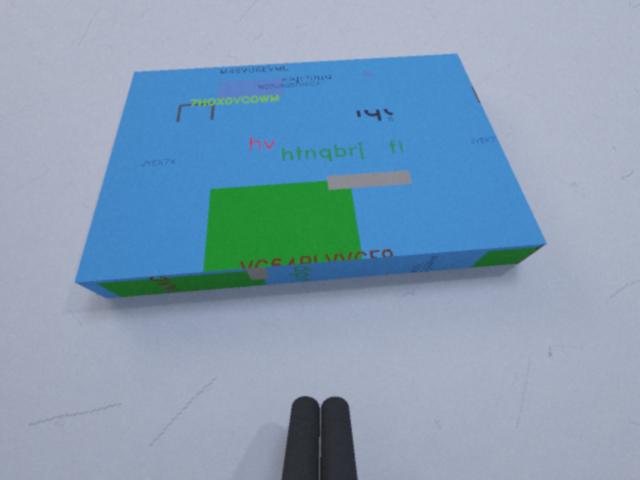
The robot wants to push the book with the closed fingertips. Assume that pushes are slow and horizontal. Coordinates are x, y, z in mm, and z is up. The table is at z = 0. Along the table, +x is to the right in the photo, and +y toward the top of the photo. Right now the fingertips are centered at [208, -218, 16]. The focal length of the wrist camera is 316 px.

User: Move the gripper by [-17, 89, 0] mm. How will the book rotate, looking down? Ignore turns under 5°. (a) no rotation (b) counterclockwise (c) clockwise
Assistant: c
